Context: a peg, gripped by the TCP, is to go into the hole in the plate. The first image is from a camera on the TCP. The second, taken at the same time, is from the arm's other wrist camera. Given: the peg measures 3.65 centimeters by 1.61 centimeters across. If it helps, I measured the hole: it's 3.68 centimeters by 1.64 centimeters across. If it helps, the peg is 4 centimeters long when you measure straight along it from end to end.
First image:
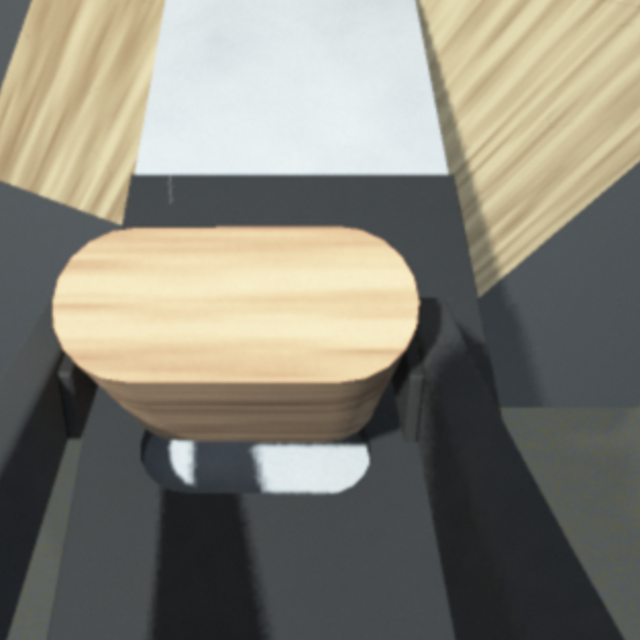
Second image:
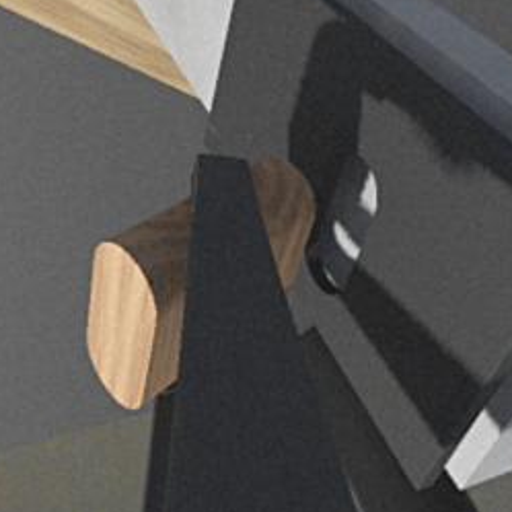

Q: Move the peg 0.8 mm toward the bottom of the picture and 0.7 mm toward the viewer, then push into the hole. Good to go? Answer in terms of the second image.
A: No. Swing the peg's tail end 17.0° toward the top of the picture and 13.8° away from the viewer, pivoting on its leading end. Then make that move, and push it straight in.
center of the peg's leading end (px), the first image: (253, 386)
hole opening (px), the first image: (255, 446)
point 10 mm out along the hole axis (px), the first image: (253, 412)
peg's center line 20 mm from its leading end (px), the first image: (245, 352)
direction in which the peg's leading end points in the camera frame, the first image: [0.04, 0.32, 0.95]
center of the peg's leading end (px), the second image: (271, 231)
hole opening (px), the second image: (337, 224)
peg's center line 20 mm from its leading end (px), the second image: (202, 275)
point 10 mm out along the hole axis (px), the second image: (296, 231)
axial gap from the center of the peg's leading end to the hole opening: 15.5 mm
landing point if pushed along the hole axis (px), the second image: (334, 220)
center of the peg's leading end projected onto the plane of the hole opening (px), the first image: (255, 440)
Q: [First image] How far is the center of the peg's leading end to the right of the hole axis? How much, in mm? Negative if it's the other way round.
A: 0.1
